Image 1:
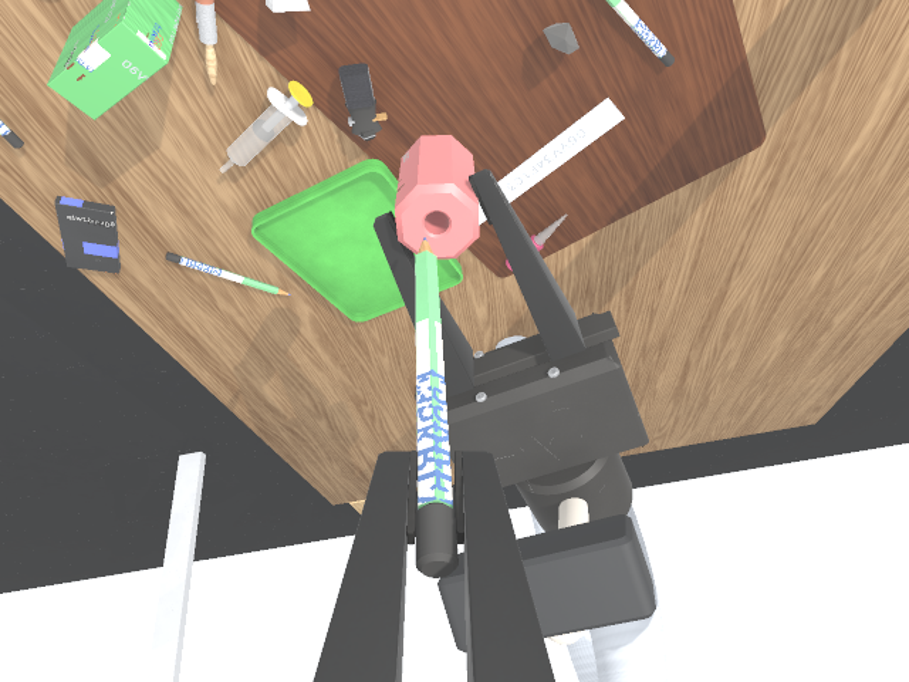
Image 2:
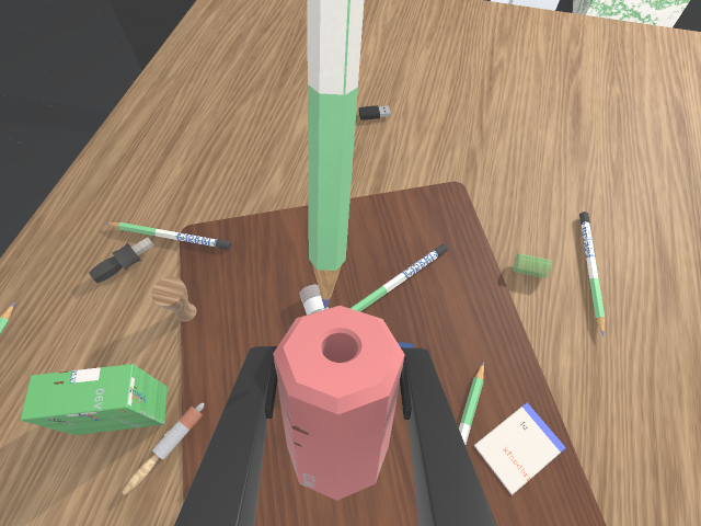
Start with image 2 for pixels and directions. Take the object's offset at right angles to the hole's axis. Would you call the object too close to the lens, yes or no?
No
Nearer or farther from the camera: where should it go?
nearer
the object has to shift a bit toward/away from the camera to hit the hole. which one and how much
toward, 2.4 mm
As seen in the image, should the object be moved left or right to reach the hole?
Right
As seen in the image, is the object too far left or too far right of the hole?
Too far left
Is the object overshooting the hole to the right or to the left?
left
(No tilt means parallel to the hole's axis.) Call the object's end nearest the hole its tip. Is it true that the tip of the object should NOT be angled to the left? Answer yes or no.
yes
